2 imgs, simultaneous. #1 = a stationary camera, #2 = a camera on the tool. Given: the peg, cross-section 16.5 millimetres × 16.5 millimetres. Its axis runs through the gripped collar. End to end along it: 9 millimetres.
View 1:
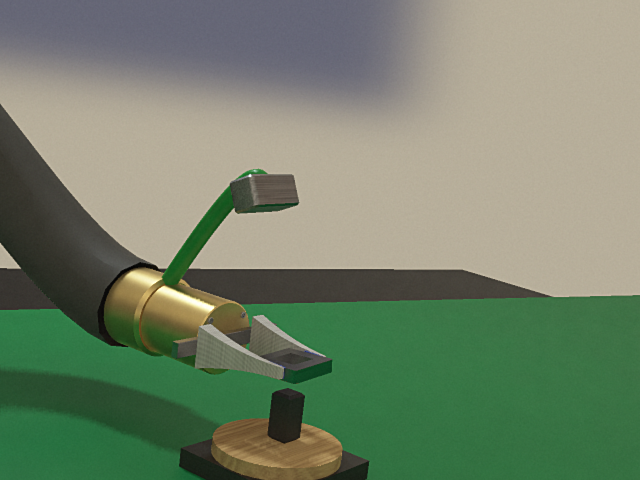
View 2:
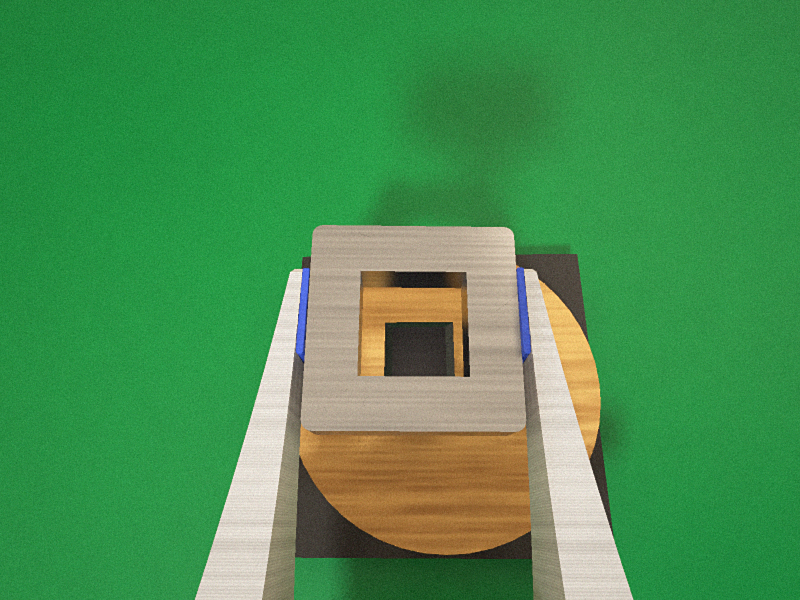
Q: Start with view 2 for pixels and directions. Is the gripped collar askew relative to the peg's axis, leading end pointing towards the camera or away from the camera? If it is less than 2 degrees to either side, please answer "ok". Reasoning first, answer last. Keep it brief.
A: Leading end at (412, 335)
10 mm back along its center line: (413, 321)
If it were straight, that would be at (411, 318)
The difference has a component of 2.9 px towards the camera
At about 4.93 px/mm, that's 2.9 / 4.93 = 0.6 mm
Its top leans asin(0.6 / 10) = 3° that way, so its leading end points away from the camera
Final answer: away
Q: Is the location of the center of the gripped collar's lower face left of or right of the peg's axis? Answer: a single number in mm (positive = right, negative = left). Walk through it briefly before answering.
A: Leading end at (412, 335), peg at (419, 352)
Gap along the axis ≈ 14.0 mm
Pushed straight on, it lands at (413, 354)
Its miss has a component of 5.7 px left
Scale that way ≈ 4.3 px/mm
Offset = 5.7 / 4.3 = 1.3 mm
Final answer: -1.3
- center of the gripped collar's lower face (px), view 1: (291, 371)
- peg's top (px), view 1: (288, 391)
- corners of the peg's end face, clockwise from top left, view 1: (276, 390), (287, 387), (301, 392), (289, 395)
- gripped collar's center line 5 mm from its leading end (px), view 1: (292, 365)
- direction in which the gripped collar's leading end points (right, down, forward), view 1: [-0.04, 0.99, 0.14]
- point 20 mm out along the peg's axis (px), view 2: (418, 323)
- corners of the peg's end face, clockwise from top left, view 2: (392, 327), (445, 327), (446, 378), (392, 378)
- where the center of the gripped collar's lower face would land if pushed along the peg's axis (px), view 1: (289, 391)
